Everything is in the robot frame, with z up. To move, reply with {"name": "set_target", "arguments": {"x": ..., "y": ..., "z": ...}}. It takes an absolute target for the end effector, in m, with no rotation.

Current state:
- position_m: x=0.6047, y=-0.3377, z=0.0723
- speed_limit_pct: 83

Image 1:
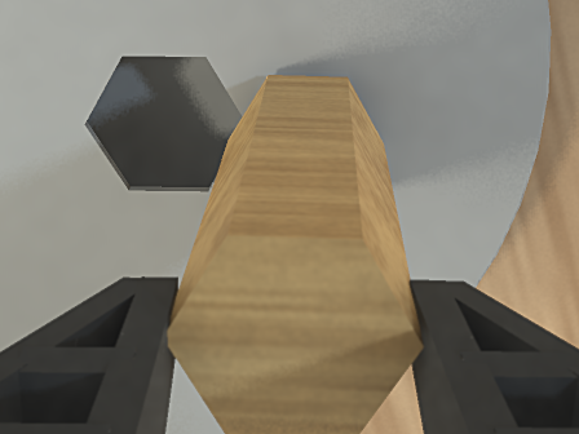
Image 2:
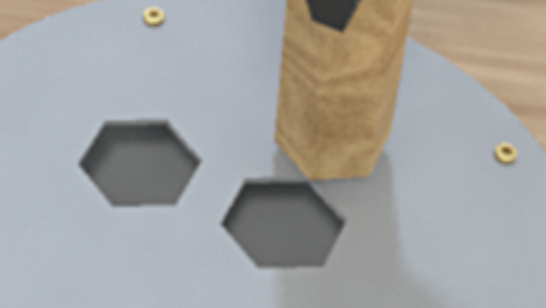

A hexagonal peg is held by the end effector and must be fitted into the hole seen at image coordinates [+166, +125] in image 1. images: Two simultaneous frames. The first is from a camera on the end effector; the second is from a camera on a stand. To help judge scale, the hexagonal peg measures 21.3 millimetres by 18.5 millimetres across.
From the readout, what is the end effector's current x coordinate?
0.6047
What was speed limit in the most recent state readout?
83%
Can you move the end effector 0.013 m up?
{"name": "set_target", "arguments": {"x": 0.6047, "y": -0.3377, "z": 0.0853}}
